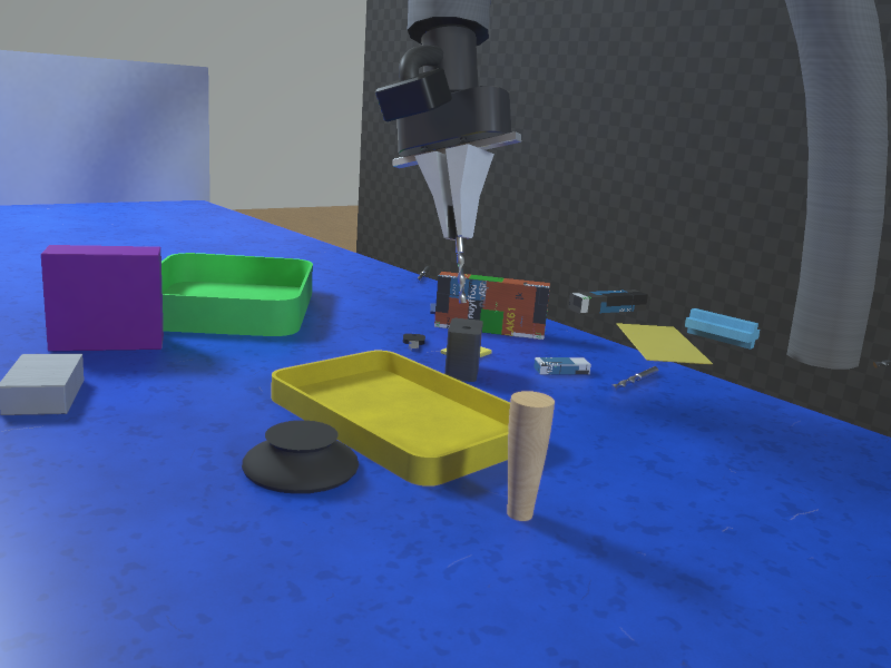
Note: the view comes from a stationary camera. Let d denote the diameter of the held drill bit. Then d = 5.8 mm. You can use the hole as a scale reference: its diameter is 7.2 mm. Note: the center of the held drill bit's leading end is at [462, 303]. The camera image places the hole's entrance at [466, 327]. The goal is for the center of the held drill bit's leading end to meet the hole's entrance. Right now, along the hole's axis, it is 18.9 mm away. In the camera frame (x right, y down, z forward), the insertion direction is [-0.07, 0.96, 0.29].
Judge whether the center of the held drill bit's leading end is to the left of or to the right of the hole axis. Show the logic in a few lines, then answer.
Lower end at [462, 303], hole at [466, 327]
Gap along the axis ≈ 18.9 mm
Pushed straight in, it lands at [460, 327]
Its miss has a component of 6.0 px left
Scale that way ≈ 1.34 px/mm
Offset = 6.0 / 1.34 = 4.5 mm
=> Left
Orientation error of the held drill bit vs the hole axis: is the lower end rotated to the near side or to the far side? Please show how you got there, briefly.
If it were straight, the held drill bit would be seen about 76° from end-on
It's seen about 94° from end-on
Its tail end leans 94 - 76 = 18° to the far side, so its lower end points to the near side
=> Near side
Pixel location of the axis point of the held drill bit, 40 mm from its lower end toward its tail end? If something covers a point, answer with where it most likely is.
[459, 249]
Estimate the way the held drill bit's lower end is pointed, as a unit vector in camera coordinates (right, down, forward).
[0.05, 1.00, -0.04]
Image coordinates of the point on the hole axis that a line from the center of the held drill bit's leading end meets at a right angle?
[468, 303]
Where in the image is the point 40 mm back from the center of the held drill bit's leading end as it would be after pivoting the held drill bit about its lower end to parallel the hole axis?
[466, 249]
